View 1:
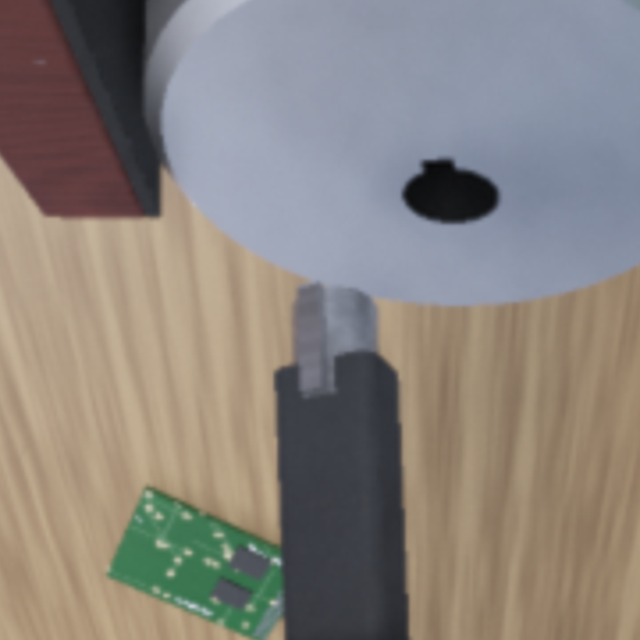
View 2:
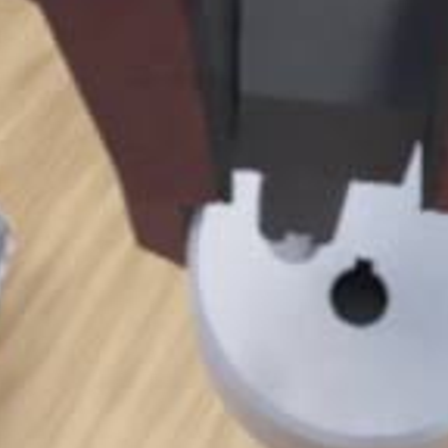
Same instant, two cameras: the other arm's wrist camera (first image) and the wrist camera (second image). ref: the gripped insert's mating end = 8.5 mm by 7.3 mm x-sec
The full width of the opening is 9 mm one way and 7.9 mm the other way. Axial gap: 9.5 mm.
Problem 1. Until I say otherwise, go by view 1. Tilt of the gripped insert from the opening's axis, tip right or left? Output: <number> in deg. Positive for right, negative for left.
-4.0
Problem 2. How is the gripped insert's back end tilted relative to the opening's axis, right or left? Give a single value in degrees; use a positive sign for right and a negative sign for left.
4.0
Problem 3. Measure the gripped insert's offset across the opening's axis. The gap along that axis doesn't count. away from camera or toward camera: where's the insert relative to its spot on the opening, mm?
away from camera, 1.1 mm
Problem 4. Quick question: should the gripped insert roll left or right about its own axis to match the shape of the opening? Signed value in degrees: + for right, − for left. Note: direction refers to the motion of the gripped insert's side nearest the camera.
8.0
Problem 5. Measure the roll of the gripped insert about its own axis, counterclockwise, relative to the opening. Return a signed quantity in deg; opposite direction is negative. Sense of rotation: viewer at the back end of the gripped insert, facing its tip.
8.0
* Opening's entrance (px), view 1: (451, 196)
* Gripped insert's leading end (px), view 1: (334, 306)
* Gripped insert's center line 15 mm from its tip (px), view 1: (341, 484)
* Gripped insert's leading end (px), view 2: (293, 235)
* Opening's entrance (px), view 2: (359, 296)
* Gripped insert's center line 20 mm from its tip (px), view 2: (309, 155)
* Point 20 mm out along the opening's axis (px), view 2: (374, 223)
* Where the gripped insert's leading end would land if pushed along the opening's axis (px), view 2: (291, 270)
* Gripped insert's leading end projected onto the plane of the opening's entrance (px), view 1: (337, 196)
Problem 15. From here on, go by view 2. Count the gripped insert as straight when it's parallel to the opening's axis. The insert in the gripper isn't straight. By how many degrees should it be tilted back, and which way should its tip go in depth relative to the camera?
2.3°, tip toward the camera
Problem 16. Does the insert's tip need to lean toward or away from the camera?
It needs to lean toward the camera.
